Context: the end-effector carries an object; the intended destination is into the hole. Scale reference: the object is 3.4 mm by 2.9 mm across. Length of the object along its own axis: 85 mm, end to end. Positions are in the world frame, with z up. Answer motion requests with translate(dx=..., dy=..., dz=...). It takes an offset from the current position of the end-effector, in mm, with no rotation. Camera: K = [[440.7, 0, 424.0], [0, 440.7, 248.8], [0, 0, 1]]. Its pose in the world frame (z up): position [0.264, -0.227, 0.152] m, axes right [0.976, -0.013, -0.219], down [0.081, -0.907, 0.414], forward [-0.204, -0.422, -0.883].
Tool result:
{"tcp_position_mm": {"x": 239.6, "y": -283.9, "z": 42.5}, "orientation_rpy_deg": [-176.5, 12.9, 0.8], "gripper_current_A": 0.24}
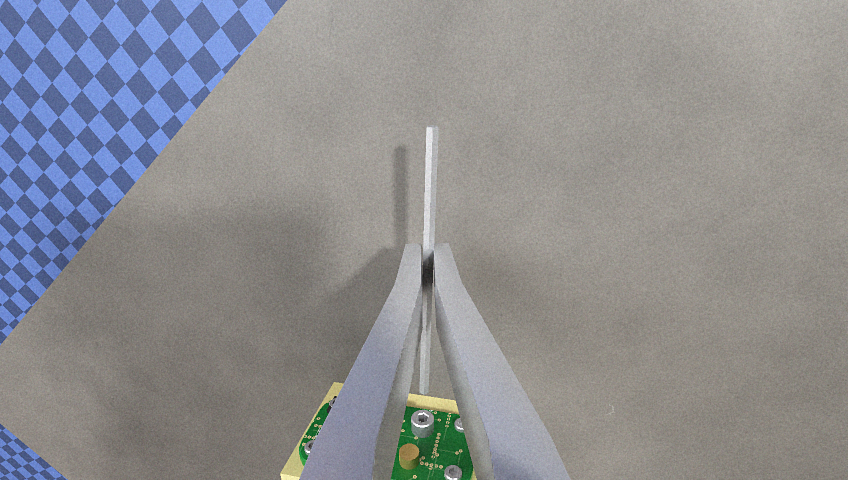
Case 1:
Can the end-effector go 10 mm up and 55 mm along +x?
translate(dx=55.0, dy=0.0, dz=10.0)
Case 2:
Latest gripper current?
0.24 A
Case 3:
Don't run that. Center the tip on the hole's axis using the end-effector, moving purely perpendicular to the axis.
translate(dx=-0.1, dy=0.0, dz=2.3)
